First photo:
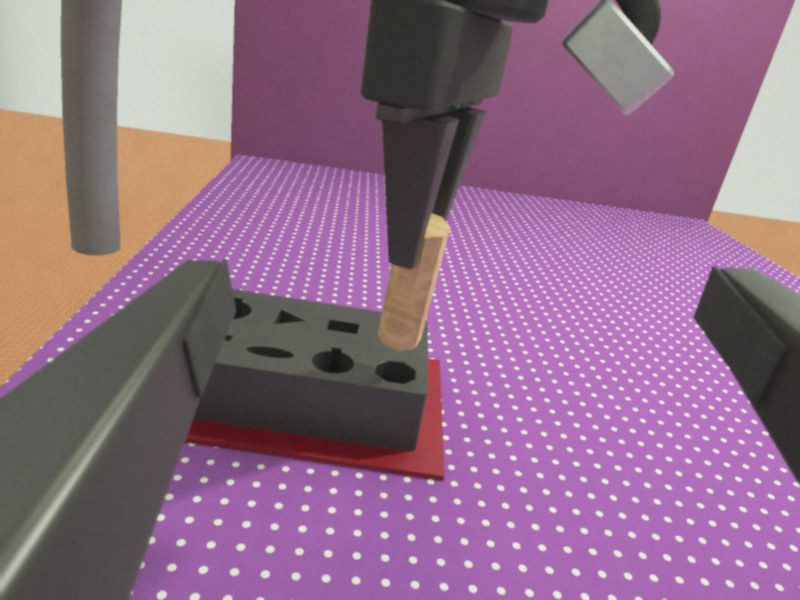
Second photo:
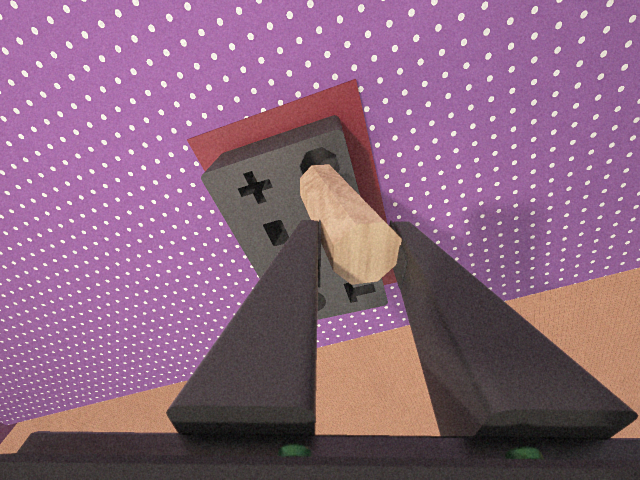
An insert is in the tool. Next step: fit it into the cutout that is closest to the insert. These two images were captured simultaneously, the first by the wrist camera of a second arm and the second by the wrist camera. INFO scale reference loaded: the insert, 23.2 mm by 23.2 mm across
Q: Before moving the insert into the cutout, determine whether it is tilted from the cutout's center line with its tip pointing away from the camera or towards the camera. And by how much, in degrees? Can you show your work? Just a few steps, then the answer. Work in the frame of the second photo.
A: Tip at (320, 185)
50 mm back along its center line: (345, 222)
If it were straight, that would be at (319, 234)
The difference has a component of 10.7 px towards the camera
At about 2.05 px/mm, that's 10.7 / 2.05 = 5.2 mm
Its tail end leans asin(5.2 / 50) = 6° that way, so its tip points away from the camera
=> away, 6°
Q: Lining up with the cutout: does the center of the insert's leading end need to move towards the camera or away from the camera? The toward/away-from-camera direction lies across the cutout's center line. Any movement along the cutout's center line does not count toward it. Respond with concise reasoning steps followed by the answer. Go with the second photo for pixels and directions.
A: The second photo: tip at (320, 185), cutout at (319, 168)
The first photo: tip at (399, 336), cutout at (395, 371)
Let g be the gap along the axis, d the offset away from the second photo's camera, and s the offset to the right in the second photo
s ≈ 0.4 mm
In the second photo it looks 9.6 mm out along the axis: 0.35 g + 0.94 d = 9.6
In the first photo it looks 20.1 mm out along the axis: 0.85 g + 0.15 d - 0.51 s = 20.1
Solving: g = 23.6 mm, d = 1.4 mm
=> towards
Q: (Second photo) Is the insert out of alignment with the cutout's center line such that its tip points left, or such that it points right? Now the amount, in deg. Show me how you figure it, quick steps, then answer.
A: Tip at (320, 185)
50 mm back along its center line: (345, 222)
If it were straight, that would be at (319, 234)
The difference has a component of 25.3 px right
At about 2.42 px/mm, that's 25.3 / 2.42 = 10.5 mm
Its tail end leans asin(10.5 / 50) = 12° that way, so its tip points left
=> left, 12°
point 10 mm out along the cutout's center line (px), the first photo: (398, 356)
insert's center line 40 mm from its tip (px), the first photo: (412, 281)
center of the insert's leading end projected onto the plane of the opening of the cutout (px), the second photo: (320, 170)
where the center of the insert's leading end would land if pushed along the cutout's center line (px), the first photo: (393, 370)
